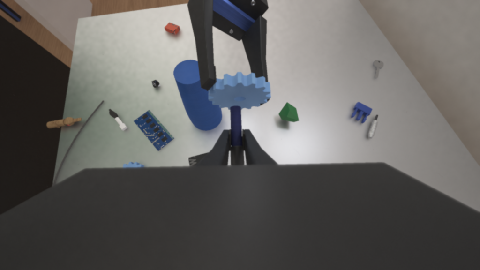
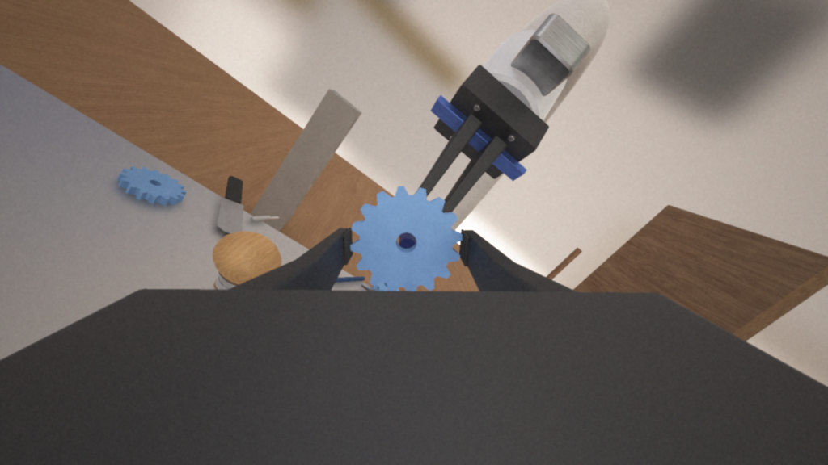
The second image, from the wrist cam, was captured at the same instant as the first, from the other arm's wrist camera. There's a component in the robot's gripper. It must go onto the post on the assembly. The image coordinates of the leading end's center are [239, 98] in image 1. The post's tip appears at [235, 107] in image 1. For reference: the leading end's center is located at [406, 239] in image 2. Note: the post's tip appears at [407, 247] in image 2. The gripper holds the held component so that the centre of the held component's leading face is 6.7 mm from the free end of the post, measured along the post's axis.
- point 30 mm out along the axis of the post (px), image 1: [234, 78]
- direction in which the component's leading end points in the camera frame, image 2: [-0.02, -0.17, 0.99]
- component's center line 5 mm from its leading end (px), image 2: [406, 241]
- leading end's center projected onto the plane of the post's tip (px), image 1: [240, 105]
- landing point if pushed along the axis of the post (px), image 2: [406, 236]
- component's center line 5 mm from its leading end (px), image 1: [239, 93]
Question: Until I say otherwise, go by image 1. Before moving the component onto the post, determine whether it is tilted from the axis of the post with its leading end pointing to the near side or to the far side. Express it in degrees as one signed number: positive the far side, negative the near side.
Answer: 0.0
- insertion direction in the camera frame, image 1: [0.04, 0.98, -0.21]
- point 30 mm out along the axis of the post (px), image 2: [407, 261]
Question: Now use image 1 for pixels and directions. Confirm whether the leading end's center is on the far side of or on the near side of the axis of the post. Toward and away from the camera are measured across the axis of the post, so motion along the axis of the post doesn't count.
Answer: near side
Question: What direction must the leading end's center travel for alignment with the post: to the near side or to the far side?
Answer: far side
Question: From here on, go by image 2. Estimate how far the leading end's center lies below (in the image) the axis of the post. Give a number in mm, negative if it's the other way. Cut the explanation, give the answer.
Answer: -5.9
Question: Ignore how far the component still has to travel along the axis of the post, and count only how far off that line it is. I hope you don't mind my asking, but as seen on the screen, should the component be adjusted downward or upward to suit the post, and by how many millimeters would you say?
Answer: Downward, 5.9 mm
